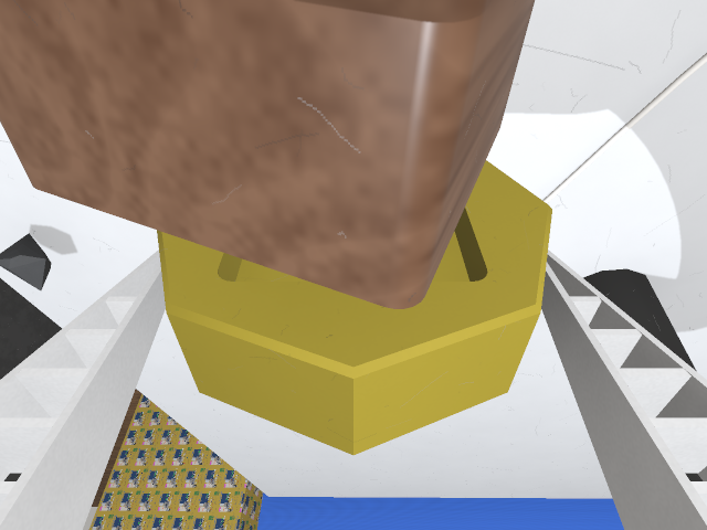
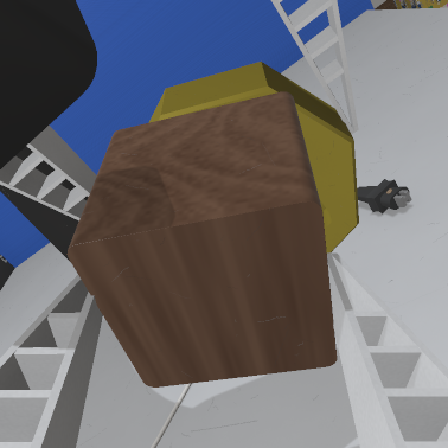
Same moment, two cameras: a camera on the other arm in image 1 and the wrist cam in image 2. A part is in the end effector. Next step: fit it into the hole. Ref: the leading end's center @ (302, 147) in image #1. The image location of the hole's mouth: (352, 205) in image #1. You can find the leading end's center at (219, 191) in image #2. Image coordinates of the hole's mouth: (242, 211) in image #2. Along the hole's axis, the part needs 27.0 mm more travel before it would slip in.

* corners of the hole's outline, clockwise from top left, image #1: (259, 154), (446, 154), (491, 281), (213, 281)
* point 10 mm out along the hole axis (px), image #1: (352, 167)
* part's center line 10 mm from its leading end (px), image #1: (300, 79)
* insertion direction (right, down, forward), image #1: [0.00, 0.76, 0.65]
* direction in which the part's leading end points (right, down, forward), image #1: [-0.04, 0.76, 0.65]
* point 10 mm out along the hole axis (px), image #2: (243, 226)
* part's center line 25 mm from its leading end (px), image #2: (217, 241)
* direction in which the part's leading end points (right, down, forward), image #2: [0.03, -0.69, 0.72]
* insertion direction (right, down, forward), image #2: [-0.01, -0.67, 0.74]
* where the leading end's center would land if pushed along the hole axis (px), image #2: (217, 151)
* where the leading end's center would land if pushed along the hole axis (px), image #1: (313, 278)

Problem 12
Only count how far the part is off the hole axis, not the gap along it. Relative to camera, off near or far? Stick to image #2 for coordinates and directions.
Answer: Near

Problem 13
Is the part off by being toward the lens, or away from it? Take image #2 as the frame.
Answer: Toward the lens, 25.9 mm.

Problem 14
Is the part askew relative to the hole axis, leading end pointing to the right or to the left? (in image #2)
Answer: right

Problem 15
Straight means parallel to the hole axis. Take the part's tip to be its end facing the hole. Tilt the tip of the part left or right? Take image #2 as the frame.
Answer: Left

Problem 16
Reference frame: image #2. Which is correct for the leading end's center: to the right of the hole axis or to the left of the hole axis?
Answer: left

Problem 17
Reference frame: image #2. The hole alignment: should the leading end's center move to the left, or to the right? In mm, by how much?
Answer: 7.5 mm right

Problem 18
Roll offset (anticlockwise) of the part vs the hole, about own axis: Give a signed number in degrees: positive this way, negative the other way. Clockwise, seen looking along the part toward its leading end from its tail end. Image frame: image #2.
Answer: -23.6

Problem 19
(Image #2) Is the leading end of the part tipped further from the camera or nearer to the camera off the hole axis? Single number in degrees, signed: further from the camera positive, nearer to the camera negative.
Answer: -1.5

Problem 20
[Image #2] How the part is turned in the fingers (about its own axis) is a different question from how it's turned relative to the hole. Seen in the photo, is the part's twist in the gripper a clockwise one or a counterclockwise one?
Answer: It's a counterclockwise twist.

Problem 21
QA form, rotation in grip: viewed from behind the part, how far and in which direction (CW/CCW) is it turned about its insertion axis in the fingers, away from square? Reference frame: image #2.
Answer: 13.2° CCW
